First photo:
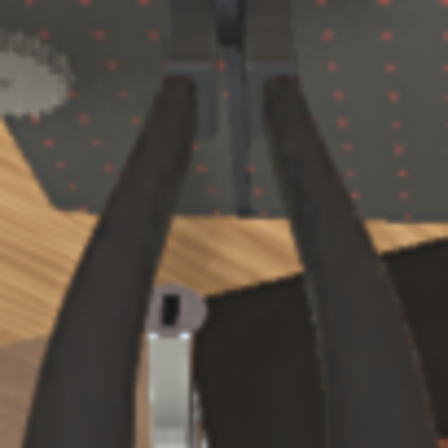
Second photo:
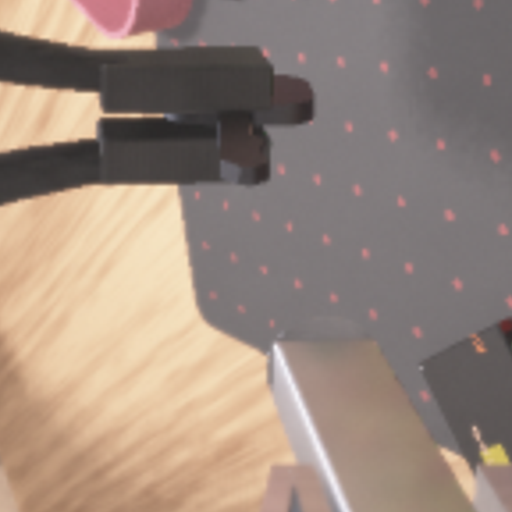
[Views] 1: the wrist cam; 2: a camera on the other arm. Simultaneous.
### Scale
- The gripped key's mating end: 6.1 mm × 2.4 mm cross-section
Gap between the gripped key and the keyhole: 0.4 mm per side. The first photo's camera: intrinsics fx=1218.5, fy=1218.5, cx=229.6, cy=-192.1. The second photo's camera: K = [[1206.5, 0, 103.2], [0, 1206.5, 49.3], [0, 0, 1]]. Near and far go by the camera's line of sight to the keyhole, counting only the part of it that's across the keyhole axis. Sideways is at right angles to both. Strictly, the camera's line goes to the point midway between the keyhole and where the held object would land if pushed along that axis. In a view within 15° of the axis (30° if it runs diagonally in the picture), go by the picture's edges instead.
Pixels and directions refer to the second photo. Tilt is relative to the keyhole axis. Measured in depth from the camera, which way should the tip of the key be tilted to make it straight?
Away from the camera
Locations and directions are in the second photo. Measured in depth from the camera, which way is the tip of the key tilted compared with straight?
Toward the camera
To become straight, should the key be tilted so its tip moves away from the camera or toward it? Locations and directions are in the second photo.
It should be tilted so its tip moves away from the camera.
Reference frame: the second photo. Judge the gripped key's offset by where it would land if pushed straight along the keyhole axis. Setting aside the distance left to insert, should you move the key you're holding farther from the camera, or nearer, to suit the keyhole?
Farther
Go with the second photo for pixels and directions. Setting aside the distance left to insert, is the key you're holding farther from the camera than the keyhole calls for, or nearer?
Nearer
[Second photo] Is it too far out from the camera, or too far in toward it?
Too far in toward the camera, 13 mm.
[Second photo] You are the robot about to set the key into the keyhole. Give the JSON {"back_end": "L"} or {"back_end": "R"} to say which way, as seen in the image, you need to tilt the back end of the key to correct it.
{"back_end": "L"}
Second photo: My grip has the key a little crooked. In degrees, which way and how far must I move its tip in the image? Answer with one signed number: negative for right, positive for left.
-6°
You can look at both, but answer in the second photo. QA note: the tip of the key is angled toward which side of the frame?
Left
